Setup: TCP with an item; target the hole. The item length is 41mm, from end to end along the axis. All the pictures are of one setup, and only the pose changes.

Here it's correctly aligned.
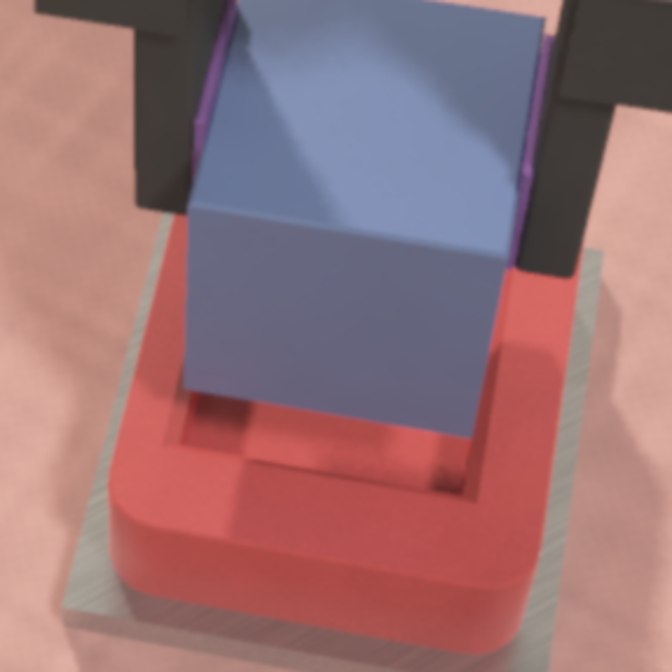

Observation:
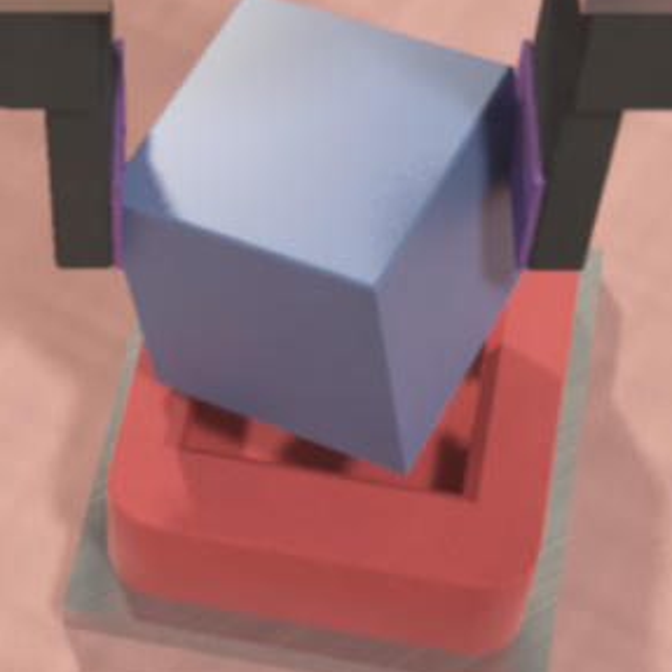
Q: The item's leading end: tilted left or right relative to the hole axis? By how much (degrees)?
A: 10° right
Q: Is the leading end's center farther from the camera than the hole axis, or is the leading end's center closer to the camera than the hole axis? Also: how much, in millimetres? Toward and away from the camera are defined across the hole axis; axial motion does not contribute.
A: 0.1 mm closer
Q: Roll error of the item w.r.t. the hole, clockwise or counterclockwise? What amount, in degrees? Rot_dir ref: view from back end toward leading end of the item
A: 18° clockwise
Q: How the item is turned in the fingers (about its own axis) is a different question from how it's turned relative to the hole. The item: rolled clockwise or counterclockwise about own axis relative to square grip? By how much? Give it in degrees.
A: 29° clockwise
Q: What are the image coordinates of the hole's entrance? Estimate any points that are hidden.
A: x=343, y=345
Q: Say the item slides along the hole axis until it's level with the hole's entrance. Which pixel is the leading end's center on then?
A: x=341, y=345

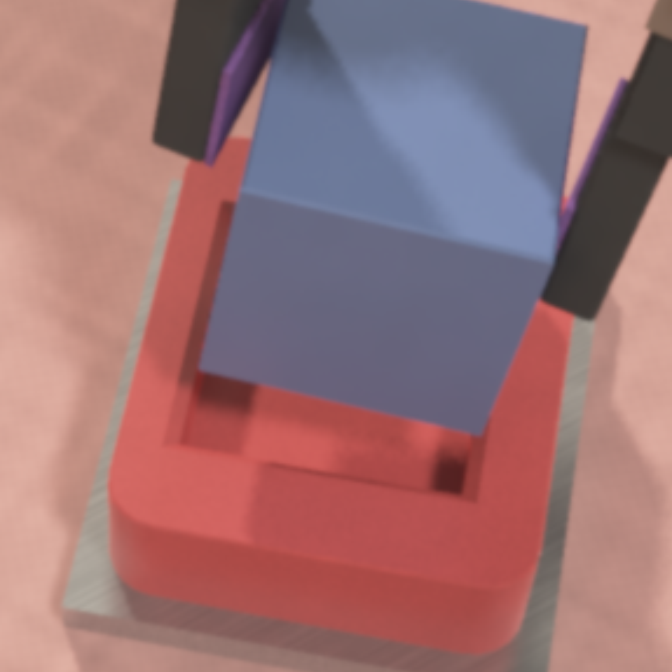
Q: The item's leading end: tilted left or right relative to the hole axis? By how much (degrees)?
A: 6° left
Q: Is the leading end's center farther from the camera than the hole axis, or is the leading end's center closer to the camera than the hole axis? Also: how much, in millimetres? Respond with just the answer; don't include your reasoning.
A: 2.5 mm farther
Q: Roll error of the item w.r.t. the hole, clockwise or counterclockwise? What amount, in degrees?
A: 0°
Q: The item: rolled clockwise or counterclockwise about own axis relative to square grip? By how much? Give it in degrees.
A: 11° counterclockwise
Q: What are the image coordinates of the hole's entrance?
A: x=343, y=345
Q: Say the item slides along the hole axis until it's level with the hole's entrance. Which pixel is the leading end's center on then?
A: x=356, y=331

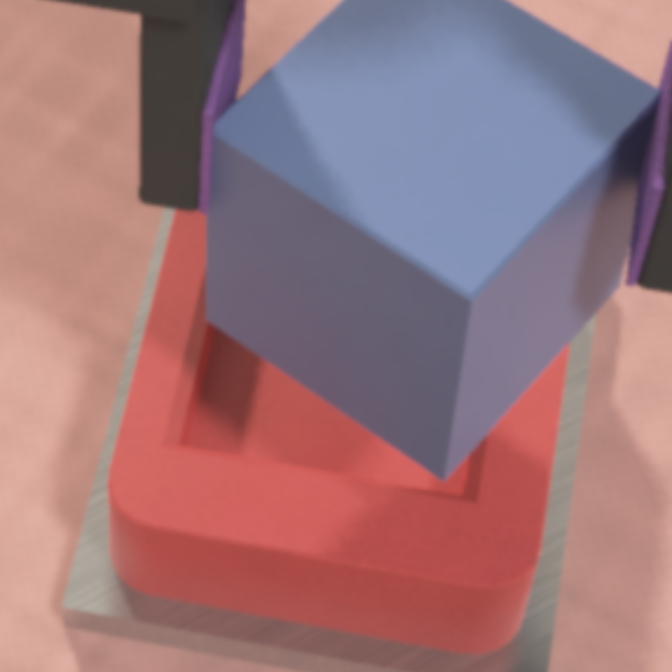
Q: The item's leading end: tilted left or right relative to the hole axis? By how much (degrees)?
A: 1° right
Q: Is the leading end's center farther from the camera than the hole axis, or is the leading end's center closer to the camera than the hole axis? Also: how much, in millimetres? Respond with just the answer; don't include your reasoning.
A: 6.9 mm closer
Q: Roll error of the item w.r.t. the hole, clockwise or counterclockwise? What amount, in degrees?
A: 29° clockwise
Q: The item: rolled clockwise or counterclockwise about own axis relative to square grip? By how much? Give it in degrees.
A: 29° clockwise
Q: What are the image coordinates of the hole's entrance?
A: x=343, y=345
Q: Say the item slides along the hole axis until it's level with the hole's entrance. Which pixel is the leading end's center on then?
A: x=399, y=394

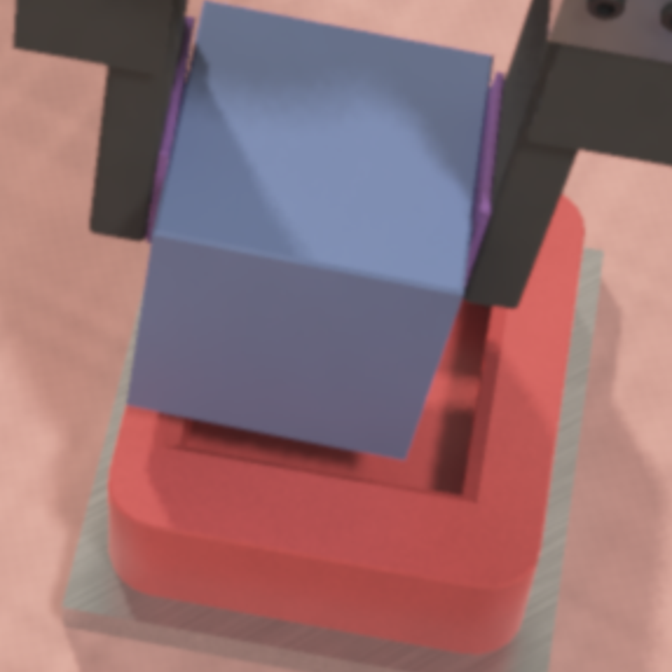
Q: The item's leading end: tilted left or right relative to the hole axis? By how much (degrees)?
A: 5° left
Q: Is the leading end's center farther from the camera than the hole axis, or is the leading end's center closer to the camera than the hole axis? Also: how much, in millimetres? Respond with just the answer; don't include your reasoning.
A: 1.1 mm farther
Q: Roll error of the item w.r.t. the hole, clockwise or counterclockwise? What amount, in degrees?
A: 2° counterclockwise
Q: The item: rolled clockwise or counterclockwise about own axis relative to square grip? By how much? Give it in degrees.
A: 1° clockwise
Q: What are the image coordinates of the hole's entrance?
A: x=343, y=345
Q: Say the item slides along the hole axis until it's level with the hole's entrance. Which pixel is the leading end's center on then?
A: x=284, y=332

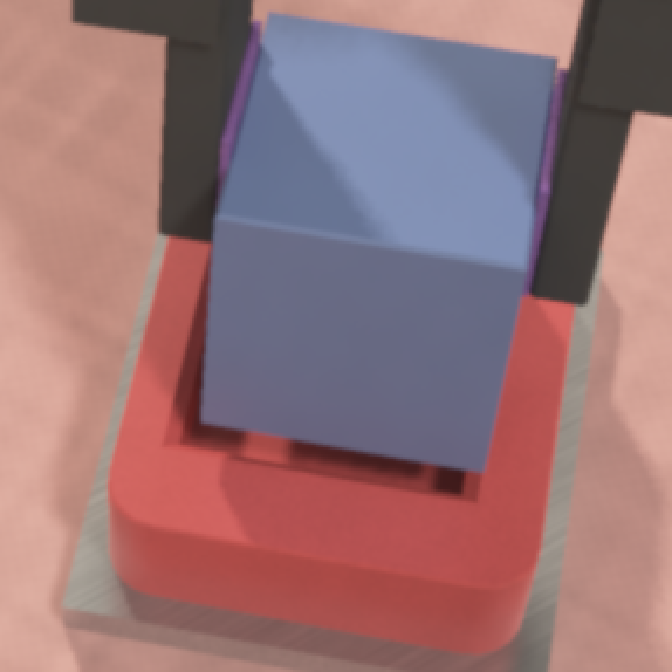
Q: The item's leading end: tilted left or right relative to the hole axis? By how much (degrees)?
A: 0°
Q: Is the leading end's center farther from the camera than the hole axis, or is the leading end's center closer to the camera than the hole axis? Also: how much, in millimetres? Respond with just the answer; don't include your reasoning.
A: 0.8 mm closer
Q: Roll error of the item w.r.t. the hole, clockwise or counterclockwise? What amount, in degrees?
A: 0°
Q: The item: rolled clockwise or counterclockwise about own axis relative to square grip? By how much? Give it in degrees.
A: 0°
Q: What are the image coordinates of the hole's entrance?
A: x=343, y=345
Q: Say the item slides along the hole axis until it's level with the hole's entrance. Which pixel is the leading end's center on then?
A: x=361, y=352

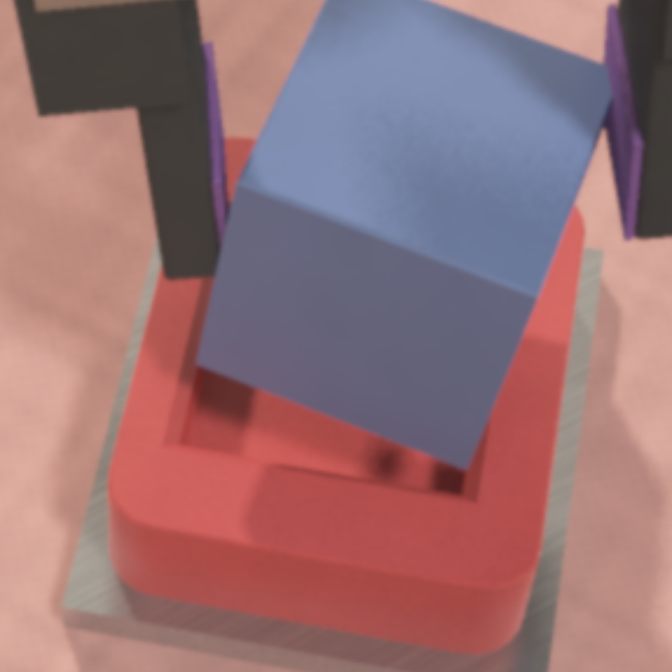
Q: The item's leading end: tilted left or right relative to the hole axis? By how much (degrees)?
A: 6° left
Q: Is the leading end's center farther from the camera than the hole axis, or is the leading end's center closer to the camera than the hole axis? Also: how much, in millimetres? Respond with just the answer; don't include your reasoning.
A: 0.2 mm closer
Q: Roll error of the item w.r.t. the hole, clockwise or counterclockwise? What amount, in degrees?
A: 10° clockwise
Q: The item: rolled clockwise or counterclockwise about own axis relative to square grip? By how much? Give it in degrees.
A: 24° clockwise
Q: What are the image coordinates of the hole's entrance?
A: x=343, y=345
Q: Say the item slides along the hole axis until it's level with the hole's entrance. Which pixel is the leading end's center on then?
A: x=370, y=349

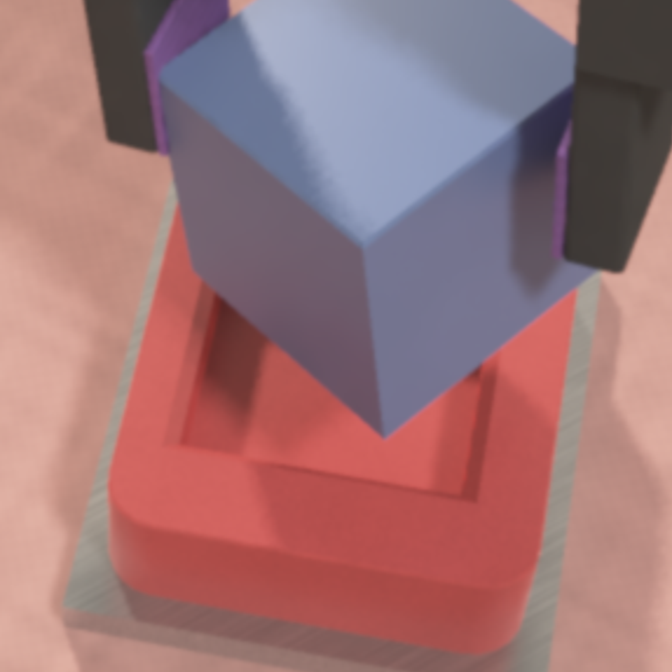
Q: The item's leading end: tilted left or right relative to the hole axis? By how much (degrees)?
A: 8° right
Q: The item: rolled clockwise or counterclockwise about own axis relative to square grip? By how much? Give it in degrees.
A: 28° clockwise
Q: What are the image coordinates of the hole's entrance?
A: x=343, y=345
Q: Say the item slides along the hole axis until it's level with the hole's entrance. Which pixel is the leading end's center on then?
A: x=382, y=350
